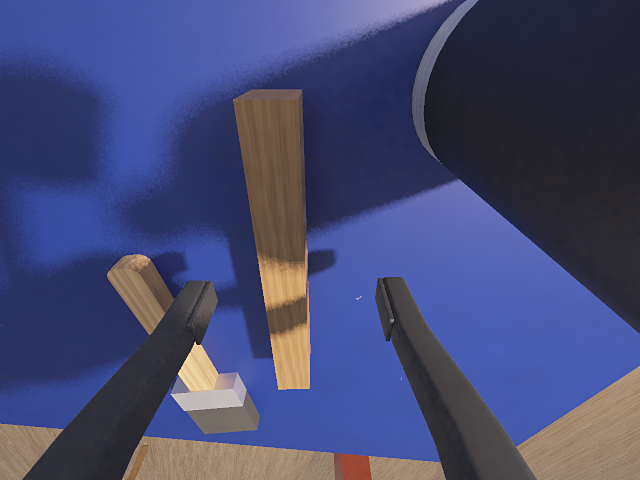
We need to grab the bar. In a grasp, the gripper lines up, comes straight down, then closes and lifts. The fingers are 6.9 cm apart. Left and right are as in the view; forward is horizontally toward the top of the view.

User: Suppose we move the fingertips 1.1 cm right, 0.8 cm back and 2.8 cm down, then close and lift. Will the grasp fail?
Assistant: No

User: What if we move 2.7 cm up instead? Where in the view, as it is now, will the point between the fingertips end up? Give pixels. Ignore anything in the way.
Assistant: [291, 342]

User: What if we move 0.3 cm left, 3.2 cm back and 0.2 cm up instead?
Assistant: [292, 340]

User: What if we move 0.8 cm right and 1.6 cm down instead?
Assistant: [314, 265]

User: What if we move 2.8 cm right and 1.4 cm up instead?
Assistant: [366, 314]

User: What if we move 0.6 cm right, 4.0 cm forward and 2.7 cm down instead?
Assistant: [308, 177]

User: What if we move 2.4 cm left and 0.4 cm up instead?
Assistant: [238, 296]

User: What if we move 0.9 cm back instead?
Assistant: [296, 304]
